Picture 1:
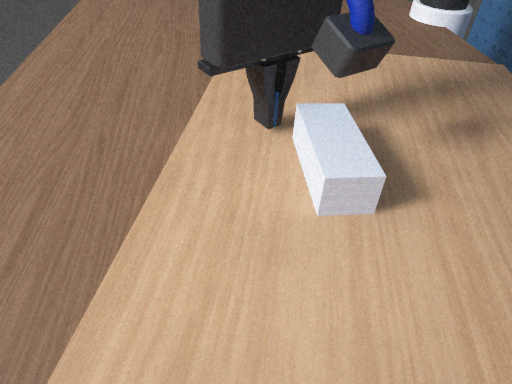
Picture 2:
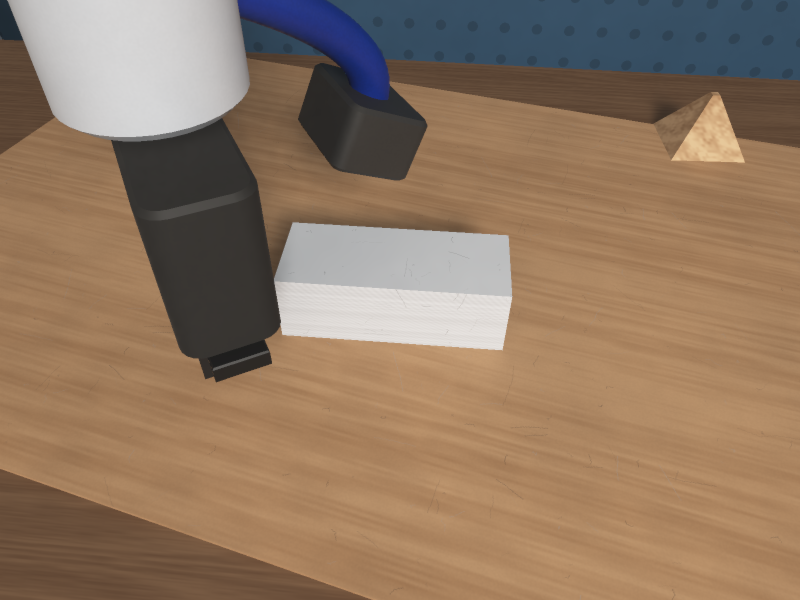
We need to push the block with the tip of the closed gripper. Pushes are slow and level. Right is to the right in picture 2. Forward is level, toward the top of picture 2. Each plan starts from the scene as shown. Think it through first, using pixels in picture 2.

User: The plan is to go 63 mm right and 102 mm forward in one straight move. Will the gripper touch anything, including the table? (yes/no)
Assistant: Path of the gripper's tip: [226, 358] to [385, 210]
Height above the table: 5 mm to 5 mm
After 18 mm, a finger hits the block at [273, 281].
Answer: yes

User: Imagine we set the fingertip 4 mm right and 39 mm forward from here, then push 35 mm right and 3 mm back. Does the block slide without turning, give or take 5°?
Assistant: Center of mass: [395, 285]
Path: [252, 292] to [329, 297]
The line of the push goes through the center of mass.
That leaves almost no lever to turn it.
Answer: Yes.

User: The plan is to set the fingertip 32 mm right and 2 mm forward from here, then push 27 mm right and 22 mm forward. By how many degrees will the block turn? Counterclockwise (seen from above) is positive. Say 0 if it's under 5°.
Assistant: Center of mass: [395, 285]
Path: [306, 356] to [375, 317]
Looking along the push, its line passes 1 mm right of the center of mass.
The fingertip meets that side 46° from head-on, so it slides along it, and the force ends up left of the center of mass.
That turns it clockwise.
Answer: -20
